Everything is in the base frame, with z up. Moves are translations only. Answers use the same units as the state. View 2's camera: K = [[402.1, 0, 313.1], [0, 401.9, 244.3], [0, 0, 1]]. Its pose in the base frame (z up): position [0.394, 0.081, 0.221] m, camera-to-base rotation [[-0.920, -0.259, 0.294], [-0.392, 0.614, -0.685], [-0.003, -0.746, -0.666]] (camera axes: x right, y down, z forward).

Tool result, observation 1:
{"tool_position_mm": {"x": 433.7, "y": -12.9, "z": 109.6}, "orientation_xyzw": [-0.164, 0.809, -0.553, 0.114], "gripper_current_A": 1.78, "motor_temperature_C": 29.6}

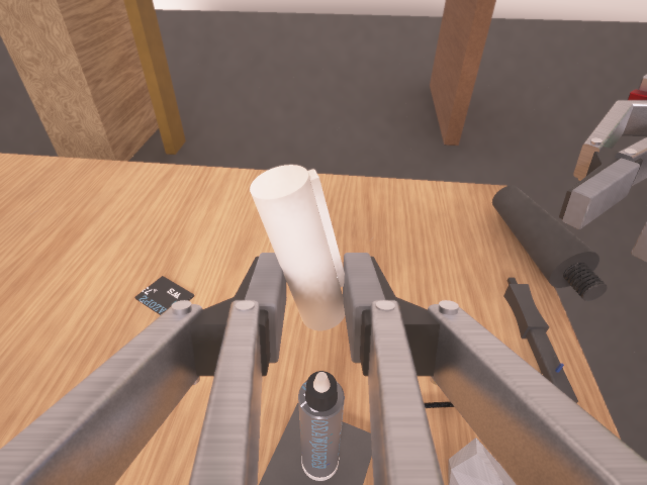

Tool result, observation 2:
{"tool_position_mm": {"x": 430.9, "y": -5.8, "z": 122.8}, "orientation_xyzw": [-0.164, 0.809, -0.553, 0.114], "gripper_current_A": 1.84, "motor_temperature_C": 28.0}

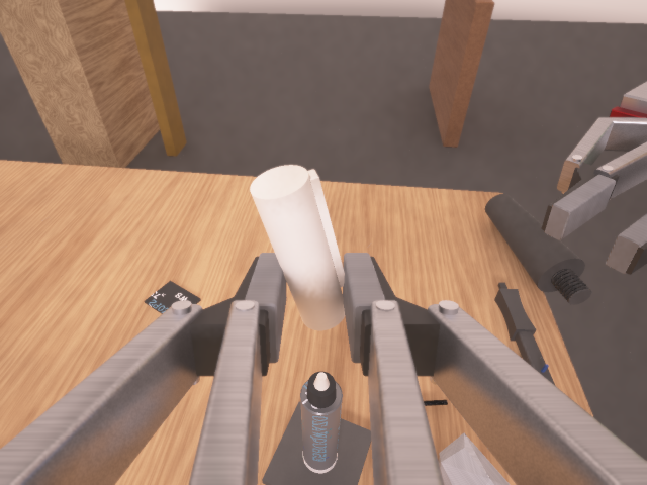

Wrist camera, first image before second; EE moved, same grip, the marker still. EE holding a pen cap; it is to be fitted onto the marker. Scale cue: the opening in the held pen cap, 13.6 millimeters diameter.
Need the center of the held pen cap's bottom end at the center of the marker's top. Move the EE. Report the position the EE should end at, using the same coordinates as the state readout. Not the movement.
{"x": 428.4, "y": 1.3, "z": 93.3}
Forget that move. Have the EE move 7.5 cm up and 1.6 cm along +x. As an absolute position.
{"x": 446.9, "y": -5.8, "z": 197.8}
